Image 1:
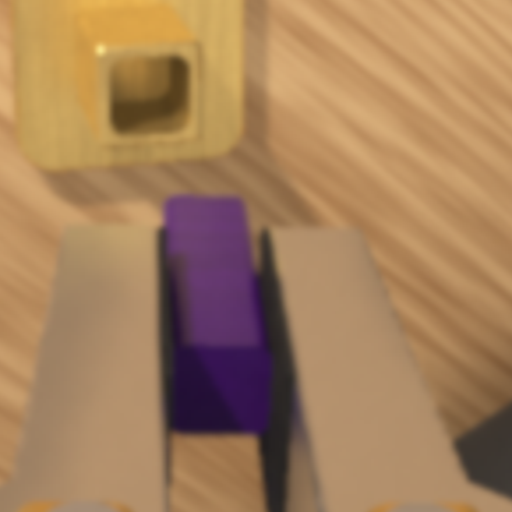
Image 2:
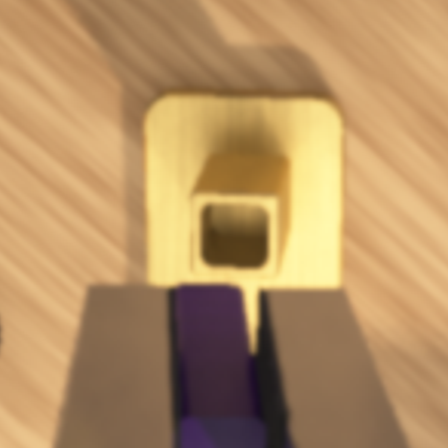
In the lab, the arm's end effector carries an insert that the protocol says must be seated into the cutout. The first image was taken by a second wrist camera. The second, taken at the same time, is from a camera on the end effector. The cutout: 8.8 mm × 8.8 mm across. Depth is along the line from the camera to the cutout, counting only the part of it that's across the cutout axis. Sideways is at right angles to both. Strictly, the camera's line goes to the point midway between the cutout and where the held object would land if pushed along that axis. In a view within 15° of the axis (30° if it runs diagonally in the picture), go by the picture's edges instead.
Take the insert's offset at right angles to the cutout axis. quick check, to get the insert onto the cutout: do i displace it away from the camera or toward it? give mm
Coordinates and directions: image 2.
away from the camera, 3.1 mm
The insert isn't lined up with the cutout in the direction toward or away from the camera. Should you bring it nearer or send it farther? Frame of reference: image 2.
Farther
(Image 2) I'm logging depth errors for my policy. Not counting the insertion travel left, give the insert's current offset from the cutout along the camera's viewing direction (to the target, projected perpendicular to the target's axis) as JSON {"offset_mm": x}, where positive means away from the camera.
{"offset_mm": -3.1}
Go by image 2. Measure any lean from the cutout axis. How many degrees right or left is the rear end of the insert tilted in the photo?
9° right.
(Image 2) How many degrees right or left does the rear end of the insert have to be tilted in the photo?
9° left.
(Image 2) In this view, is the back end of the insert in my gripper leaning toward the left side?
No
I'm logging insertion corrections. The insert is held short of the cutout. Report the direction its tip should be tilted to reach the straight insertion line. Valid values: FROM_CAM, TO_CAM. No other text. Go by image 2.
TO_CAM
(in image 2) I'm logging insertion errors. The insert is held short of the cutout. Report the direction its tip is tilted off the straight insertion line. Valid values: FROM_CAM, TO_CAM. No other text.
FROM_CAM
